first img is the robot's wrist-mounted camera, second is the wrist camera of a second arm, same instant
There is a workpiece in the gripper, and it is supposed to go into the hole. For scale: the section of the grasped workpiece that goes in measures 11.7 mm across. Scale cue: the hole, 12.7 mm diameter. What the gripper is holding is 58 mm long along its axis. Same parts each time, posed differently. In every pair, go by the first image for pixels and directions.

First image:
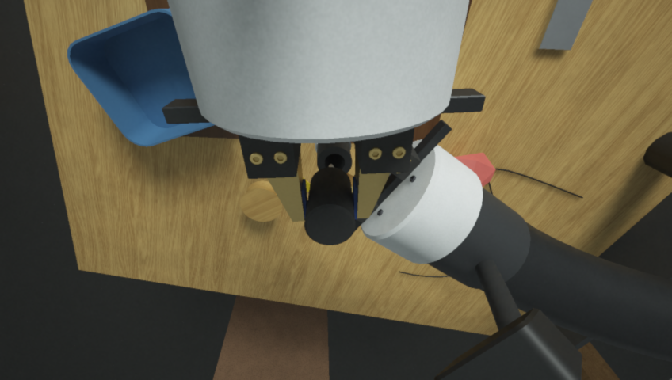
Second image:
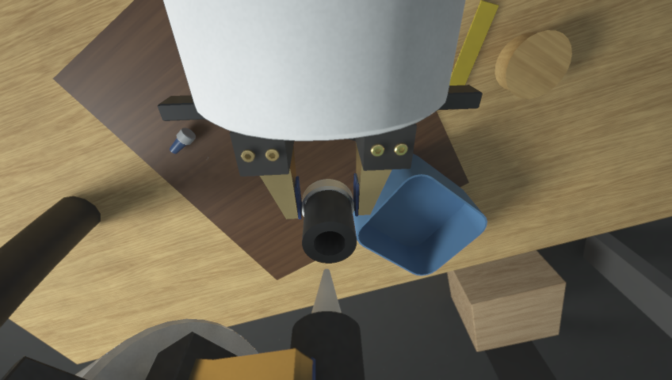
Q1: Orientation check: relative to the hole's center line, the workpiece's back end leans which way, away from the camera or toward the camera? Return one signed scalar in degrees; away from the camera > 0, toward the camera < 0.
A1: -4
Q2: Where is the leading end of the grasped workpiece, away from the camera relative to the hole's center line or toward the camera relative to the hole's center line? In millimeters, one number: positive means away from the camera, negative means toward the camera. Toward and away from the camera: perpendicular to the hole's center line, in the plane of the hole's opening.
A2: -3.7
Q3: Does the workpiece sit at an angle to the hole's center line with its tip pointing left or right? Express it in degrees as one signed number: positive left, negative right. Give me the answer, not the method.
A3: -2
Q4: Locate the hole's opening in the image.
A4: [334, 163]
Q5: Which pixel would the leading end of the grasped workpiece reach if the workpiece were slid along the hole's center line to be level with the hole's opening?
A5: [330, 157]

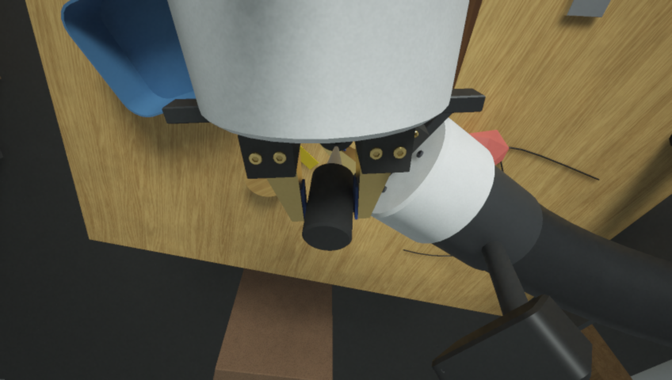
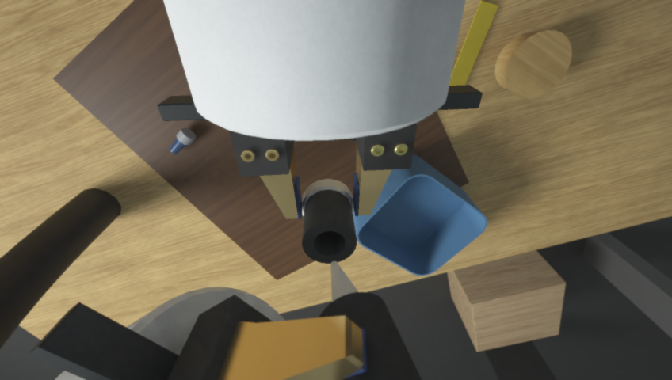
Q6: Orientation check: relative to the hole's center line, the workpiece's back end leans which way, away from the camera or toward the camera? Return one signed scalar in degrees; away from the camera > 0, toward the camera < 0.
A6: 10
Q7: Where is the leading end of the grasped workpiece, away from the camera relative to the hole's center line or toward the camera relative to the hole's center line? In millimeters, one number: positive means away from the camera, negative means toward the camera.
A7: 1.6
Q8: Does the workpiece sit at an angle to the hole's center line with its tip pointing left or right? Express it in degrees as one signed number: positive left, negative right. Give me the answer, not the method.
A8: -5
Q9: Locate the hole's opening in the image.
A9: [335, 135]
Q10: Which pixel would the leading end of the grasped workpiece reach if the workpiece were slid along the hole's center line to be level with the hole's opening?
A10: [336, 137]

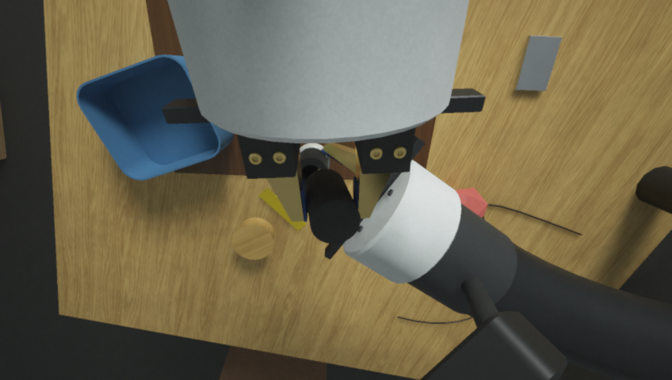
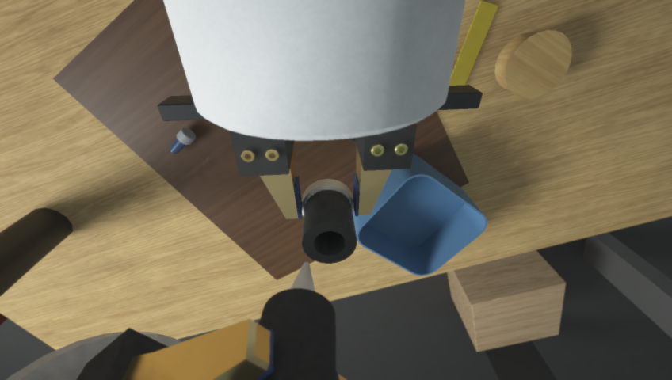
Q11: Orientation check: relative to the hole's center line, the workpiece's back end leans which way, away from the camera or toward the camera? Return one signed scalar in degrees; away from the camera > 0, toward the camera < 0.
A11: 2
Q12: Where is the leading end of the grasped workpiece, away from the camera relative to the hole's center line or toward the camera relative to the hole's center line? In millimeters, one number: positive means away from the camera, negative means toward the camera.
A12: -7.2
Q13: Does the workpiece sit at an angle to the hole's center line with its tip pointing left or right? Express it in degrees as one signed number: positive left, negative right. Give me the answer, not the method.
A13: 8
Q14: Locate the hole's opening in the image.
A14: [310, 174]
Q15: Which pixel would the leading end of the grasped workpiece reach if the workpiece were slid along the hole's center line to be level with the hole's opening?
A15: [319, 164]

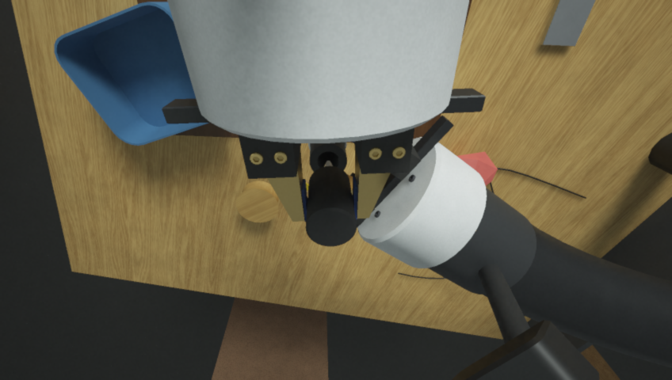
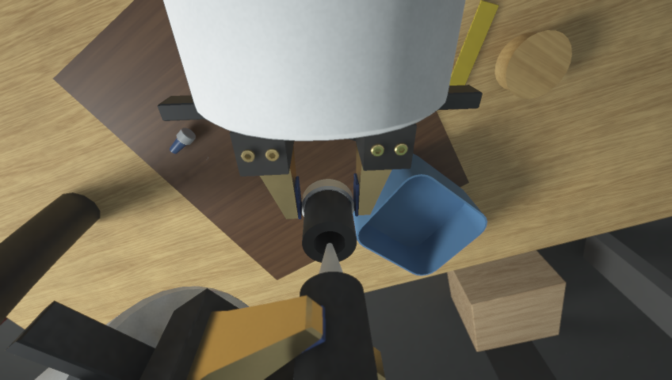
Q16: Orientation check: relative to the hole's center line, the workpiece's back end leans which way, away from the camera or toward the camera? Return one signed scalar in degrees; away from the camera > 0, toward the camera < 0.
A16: 0
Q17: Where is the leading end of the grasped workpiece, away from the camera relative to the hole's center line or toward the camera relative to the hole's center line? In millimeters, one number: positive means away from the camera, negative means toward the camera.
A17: 0.0
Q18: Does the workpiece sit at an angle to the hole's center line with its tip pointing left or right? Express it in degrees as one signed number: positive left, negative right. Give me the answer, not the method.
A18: 0
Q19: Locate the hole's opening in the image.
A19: [328, 161]
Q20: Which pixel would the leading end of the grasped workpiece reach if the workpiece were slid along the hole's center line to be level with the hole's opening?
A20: [328, 161]
